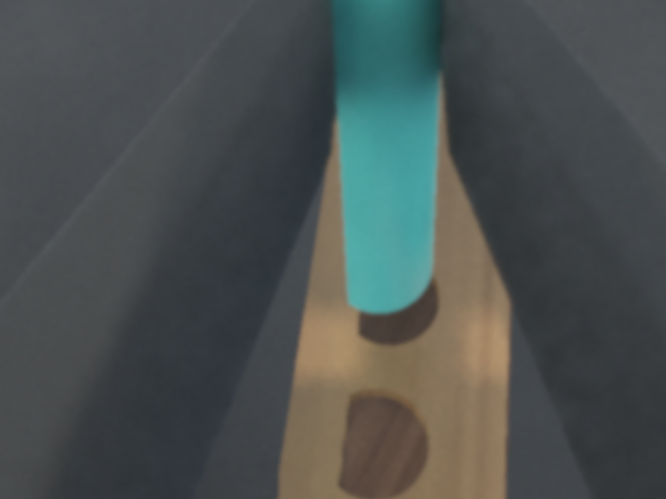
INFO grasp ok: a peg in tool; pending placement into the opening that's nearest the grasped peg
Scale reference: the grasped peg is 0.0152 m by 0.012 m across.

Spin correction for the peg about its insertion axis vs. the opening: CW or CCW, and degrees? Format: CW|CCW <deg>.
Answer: CW 6

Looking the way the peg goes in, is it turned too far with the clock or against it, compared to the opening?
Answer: Against it

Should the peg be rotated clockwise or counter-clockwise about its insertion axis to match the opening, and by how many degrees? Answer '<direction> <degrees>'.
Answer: clockwise 6

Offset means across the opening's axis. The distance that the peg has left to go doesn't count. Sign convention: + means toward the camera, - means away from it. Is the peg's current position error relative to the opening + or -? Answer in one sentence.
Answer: The error is +.

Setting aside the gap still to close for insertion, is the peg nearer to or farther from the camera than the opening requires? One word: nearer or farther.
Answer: nearer

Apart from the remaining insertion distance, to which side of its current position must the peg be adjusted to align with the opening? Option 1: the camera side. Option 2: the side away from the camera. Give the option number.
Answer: 2

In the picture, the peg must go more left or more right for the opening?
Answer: More right

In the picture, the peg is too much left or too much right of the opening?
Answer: Too much left

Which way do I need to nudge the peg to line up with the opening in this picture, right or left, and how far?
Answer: Right, 2 mm
